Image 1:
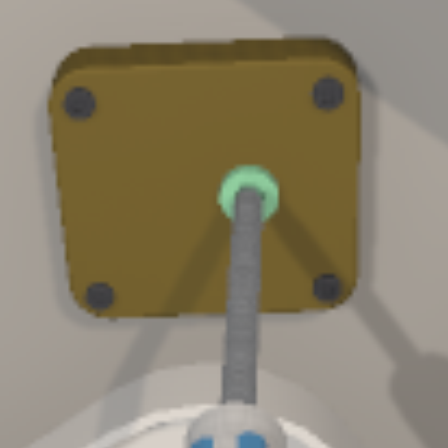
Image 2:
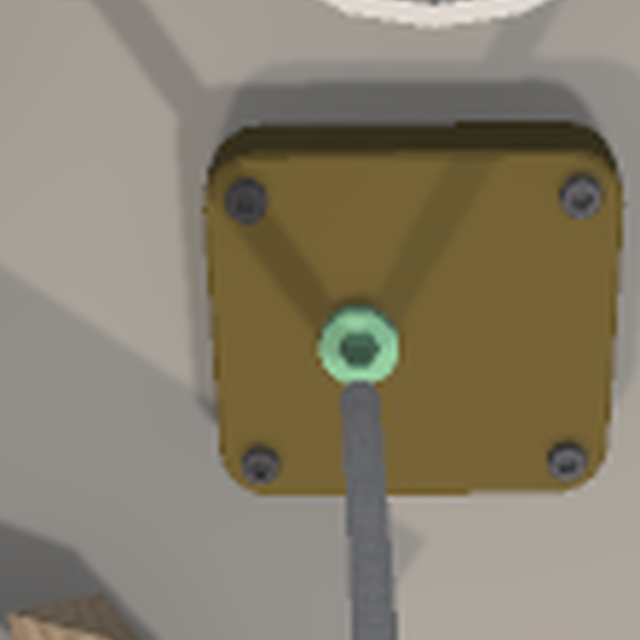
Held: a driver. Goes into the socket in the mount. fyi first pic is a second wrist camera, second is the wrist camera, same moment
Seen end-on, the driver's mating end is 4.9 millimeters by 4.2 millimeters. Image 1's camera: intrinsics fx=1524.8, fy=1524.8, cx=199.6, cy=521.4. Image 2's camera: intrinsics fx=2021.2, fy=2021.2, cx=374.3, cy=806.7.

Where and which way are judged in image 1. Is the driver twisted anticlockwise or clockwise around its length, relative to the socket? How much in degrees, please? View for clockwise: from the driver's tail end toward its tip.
Hard to tell from this view: somewhere between 20° clockwise and 18° anticlockwise. A closer look or another angle would help.
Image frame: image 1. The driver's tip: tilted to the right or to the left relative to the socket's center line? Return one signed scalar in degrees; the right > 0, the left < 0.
2
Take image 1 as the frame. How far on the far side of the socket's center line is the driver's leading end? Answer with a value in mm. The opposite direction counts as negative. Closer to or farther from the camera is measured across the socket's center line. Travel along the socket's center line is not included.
-3.0
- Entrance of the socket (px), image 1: (249, 198)
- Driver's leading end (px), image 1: (248, 200)
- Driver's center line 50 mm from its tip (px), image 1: (240, 365)
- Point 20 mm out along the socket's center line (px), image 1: (250, 255)
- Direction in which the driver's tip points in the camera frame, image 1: [0.05, -0.63, 0.78]
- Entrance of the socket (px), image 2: (359, 349)
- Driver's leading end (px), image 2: (360, 394)
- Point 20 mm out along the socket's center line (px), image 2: (358, 424)
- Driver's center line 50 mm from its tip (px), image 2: (373, 612)
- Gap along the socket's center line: 6.6 mm
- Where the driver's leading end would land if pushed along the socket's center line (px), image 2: (360, 370)
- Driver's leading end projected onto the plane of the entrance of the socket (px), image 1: (248, 182)
